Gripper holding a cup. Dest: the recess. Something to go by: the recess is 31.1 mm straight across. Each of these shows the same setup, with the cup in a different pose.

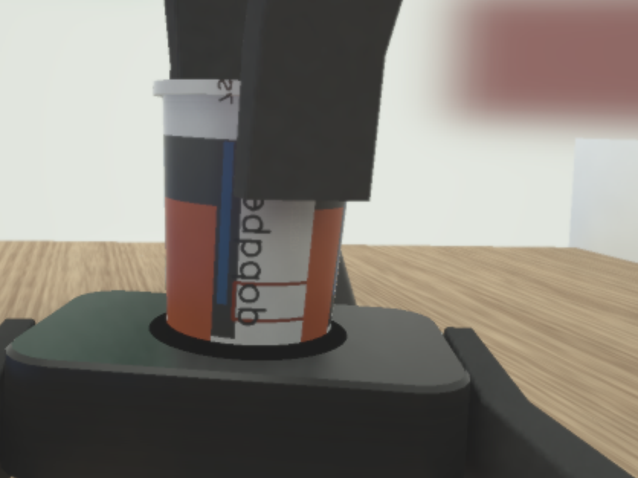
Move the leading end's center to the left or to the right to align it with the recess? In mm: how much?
0.0 mm

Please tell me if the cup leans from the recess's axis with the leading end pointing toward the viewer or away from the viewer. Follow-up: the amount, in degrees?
0.0°

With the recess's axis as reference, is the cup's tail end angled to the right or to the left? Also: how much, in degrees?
0.0°

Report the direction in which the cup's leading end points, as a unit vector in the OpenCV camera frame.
[-0.06, 1.00, 0.02]

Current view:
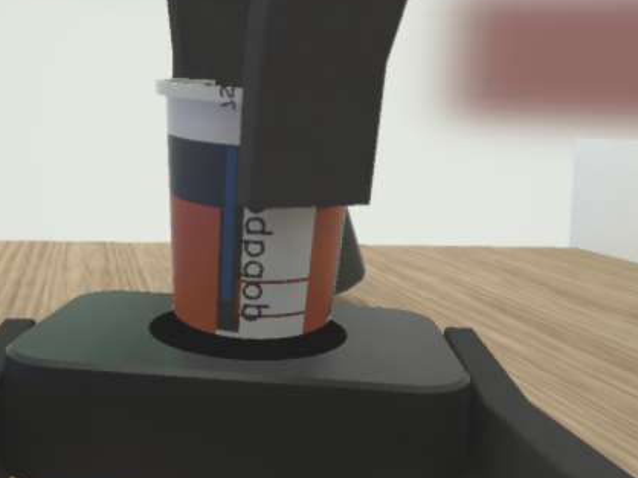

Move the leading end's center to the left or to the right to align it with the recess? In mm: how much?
0.5 mm left

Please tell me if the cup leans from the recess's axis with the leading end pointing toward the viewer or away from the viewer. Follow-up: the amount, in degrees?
5.7° away

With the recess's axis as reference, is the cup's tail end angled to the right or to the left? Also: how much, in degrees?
0.3° left

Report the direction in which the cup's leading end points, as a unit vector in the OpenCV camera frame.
[-0.06, 0.99, 0.12]

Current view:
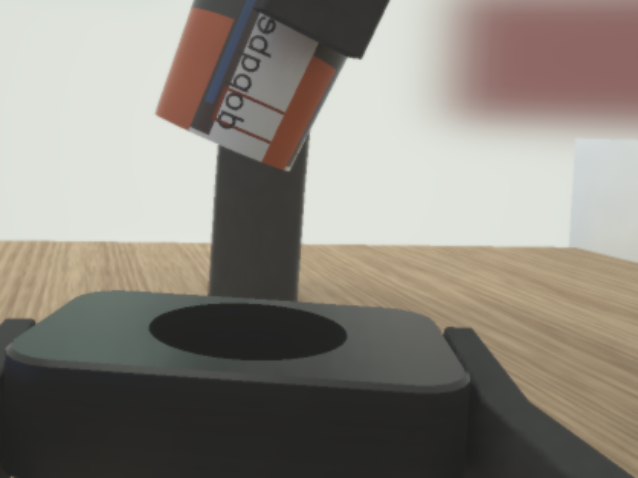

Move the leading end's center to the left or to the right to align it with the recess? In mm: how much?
6.1 mm right

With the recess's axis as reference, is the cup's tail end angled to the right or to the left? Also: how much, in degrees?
20.0° right

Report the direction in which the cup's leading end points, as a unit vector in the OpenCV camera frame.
[-0.40, 0.92, 0.01]

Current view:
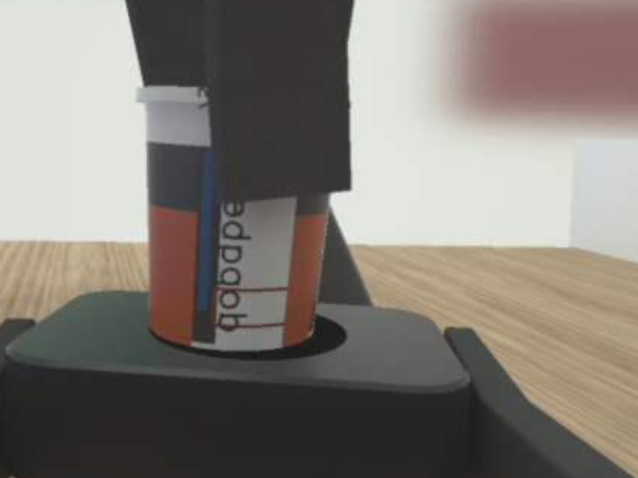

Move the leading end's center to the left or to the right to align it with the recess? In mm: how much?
2.7 mm right

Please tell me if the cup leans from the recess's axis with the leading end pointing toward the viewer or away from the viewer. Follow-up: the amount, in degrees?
0.0°

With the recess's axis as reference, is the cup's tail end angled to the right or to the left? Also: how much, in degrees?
0.0°

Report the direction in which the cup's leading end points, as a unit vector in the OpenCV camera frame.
[-0.06, 1.00, 0.02]

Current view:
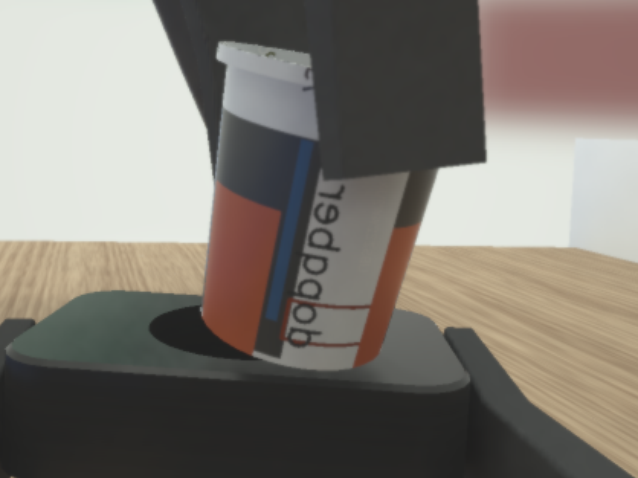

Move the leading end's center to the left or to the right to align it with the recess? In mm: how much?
6.3 mm left

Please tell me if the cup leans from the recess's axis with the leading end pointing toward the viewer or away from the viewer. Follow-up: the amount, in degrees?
9.2° away

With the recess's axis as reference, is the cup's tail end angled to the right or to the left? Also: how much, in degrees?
7.8° right

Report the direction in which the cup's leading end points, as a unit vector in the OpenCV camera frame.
[-0.19, 0.97, 0.18]

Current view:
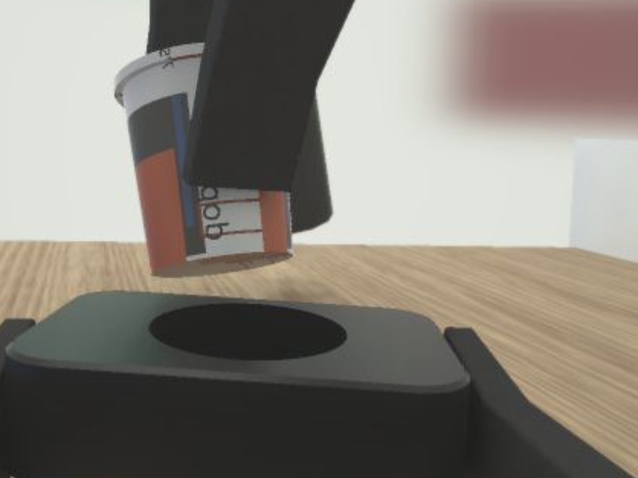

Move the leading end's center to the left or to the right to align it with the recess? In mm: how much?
4.9 mm right

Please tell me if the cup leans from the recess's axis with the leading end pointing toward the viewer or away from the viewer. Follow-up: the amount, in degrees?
18.2° toward

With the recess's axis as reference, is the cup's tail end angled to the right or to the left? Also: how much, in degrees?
10.2° left

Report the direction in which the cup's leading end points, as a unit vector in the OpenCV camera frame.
[0.14, 0.95, -0.28]

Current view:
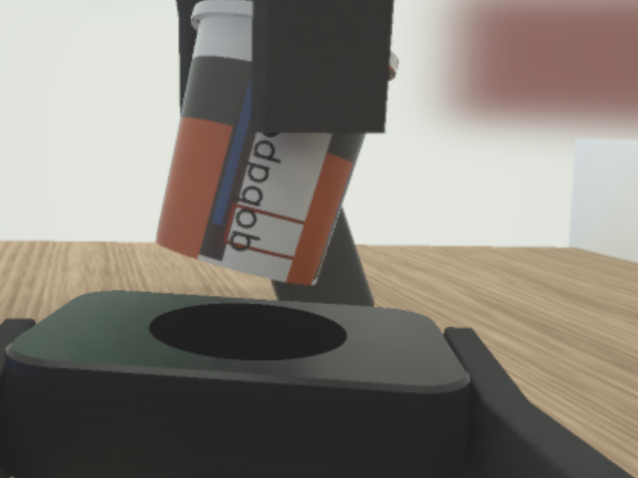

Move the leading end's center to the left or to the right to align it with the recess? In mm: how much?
2.6 mm right

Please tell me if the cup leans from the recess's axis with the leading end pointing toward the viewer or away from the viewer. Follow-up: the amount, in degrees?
5.0° toward

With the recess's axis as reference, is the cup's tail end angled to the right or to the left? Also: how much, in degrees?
12.1° right

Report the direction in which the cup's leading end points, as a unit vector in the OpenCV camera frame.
[-0.26, 0.96, -0.08]

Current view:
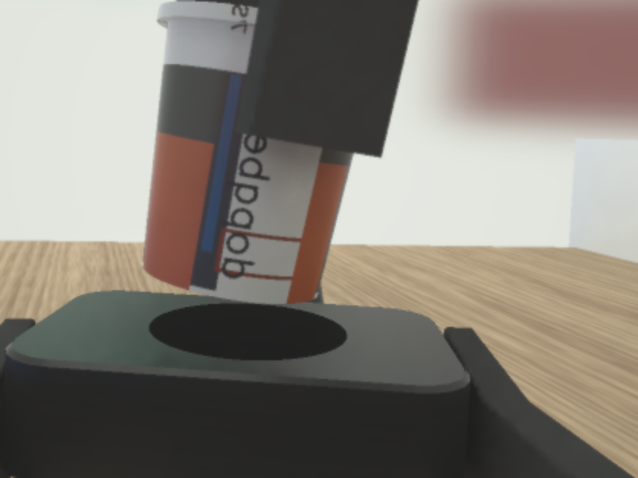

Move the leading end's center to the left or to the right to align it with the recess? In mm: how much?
3.1 mm right

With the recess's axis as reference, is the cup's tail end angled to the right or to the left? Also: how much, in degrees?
7.0° right

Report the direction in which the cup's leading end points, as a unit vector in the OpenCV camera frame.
[-0.18, 0.98, 0.02]
